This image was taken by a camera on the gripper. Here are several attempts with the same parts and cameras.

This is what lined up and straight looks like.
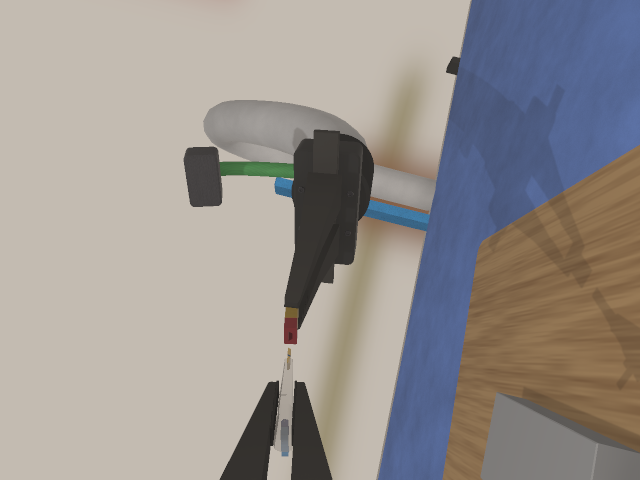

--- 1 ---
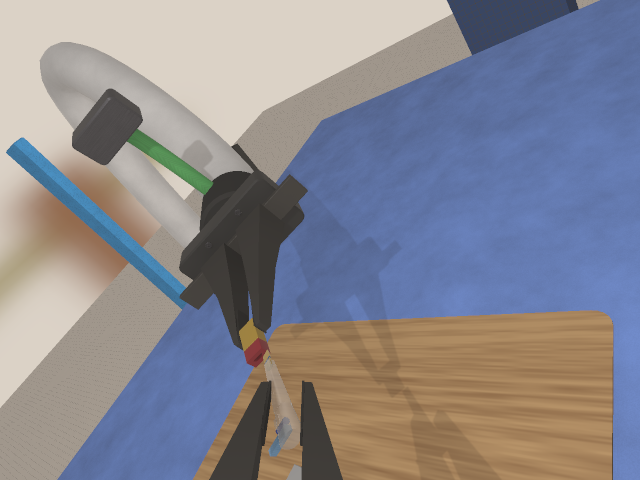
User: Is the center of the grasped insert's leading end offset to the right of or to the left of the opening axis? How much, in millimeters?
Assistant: 4 mm right
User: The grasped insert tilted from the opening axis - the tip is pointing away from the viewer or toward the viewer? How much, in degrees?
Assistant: 0°
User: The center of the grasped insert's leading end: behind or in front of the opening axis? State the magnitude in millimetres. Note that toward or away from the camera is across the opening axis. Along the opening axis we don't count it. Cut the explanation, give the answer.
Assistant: 4 mm in front

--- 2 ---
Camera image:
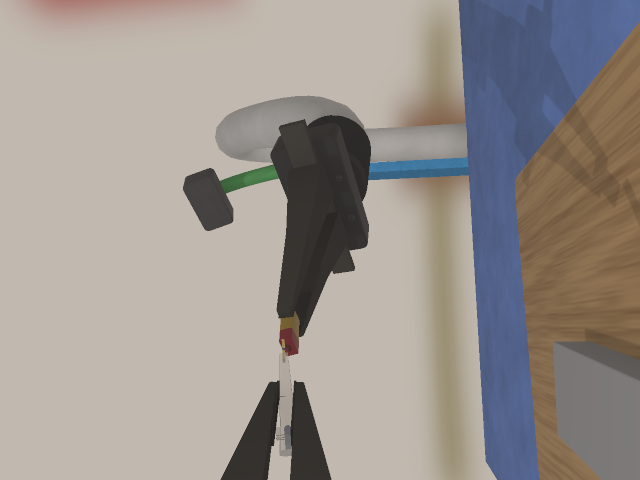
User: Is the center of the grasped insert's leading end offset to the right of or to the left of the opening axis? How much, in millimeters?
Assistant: 3 mm left
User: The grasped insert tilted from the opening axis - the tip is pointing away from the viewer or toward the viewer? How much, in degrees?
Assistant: 19° toward
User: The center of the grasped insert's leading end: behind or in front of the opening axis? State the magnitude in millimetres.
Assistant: 8 mm in front

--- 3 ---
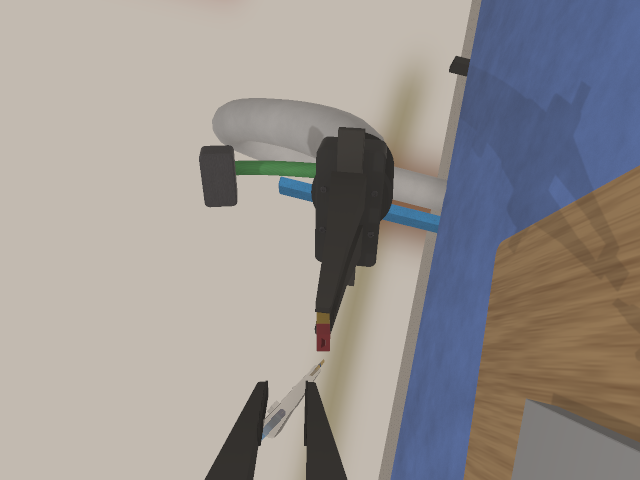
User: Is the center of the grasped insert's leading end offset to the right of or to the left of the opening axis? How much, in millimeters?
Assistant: 1 mm left
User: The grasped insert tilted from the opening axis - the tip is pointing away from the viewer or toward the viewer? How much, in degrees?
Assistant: 14° away
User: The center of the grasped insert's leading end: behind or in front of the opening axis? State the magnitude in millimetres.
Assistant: 10 mm behind

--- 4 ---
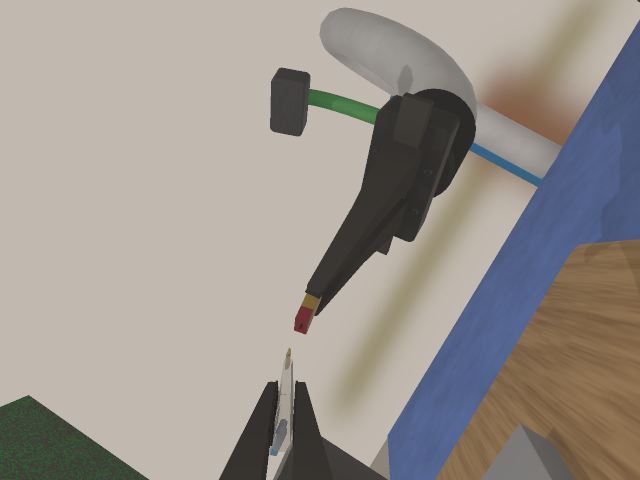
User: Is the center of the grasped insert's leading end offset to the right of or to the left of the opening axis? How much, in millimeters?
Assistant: 0 mm
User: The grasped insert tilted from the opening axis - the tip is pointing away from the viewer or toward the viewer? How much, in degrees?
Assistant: 17° away
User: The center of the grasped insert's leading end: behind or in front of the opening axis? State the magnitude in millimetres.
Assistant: 10 mm behind

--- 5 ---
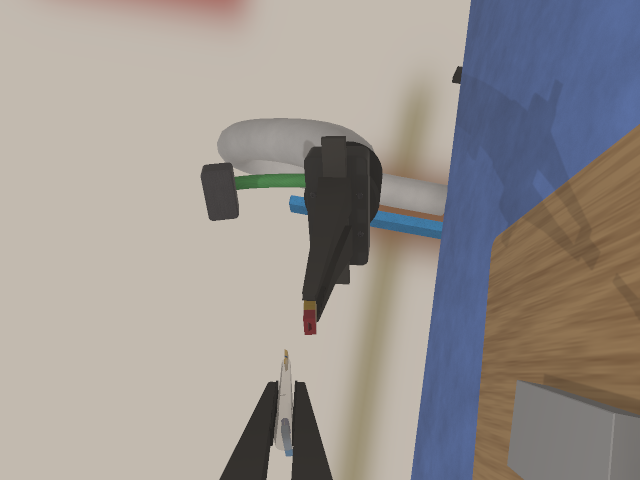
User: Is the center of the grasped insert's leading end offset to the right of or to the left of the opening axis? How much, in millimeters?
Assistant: 11 mm left
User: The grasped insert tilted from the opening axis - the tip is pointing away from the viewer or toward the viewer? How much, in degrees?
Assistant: 0°
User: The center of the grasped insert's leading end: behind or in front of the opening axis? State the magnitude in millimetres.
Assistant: 2 mm in front

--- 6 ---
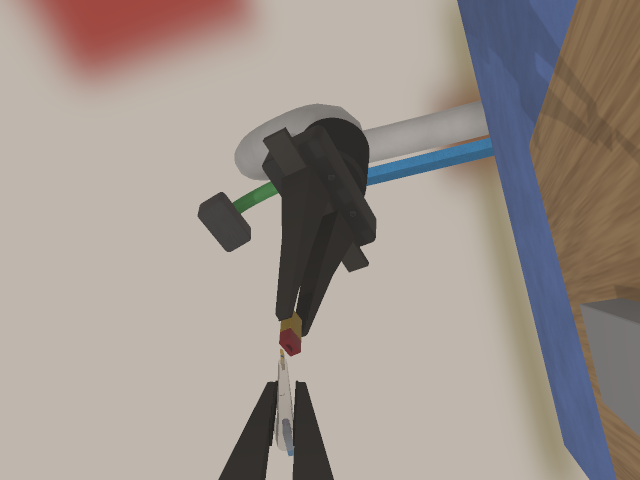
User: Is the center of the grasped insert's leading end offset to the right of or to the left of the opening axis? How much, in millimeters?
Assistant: 4 mm left
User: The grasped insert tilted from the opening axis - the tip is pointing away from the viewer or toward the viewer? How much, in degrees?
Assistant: 2° away
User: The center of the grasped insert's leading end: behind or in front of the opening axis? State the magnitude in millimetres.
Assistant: 2 mm in front
